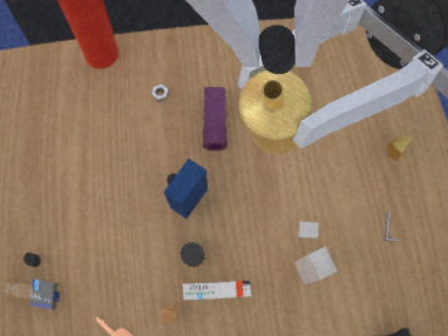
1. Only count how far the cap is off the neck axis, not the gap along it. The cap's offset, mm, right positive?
5 mm
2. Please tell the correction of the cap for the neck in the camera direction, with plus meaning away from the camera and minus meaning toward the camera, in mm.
-11 mm
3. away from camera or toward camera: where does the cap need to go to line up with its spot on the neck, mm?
toward camera, 11 mm
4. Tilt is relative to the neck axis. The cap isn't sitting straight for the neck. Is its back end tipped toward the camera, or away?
Away
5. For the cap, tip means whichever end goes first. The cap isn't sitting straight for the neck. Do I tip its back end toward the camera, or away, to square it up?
Toward
